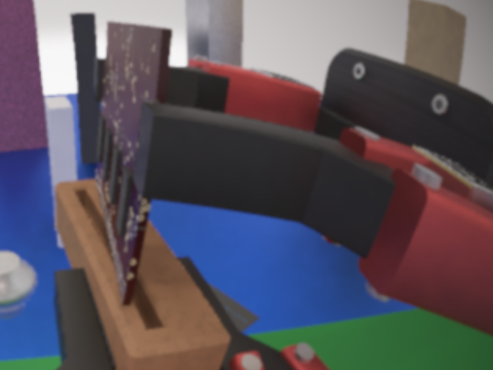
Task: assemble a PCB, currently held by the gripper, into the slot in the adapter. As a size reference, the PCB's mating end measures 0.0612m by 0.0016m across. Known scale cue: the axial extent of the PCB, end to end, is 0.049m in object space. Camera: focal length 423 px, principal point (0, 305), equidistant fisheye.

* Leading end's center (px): (109, 228)
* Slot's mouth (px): (110, 239)
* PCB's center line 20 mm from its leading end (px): (118, 152)
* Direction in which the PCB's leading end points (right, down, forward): [0.02, 0.78, 0.63]
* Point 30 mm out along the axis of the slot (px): (114, 118)
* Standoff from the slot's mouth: 1.3 mm
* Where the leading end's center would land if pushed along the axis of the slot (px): (109, 232)
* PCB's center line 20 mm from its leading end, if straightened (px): (112, 152)
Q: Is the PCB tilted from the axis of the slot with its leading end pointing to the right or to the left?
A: Left
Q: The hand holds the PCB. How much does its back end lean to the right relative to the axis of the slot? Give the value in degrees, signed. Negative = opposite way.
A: 4
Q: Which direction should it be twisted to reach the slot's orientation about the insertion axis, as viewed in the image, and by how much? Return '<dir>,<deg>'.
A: counterclockwise,10
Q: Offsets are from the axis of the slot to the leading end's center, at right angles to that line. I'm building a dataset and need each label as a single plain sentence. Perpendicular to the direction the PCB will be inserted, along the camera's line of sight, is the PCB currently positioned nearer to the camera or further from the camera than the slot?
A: It is positioned further from the camera.
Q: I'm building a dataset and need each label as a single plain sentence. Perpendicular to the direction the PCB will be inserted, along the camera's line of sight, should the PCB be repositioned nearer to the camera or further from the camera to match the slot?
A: It should be repositioned nearer to the camera.
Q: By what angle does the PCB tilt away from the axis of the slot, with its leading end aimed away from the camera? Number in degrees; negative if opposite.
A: -1
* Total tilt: 4°
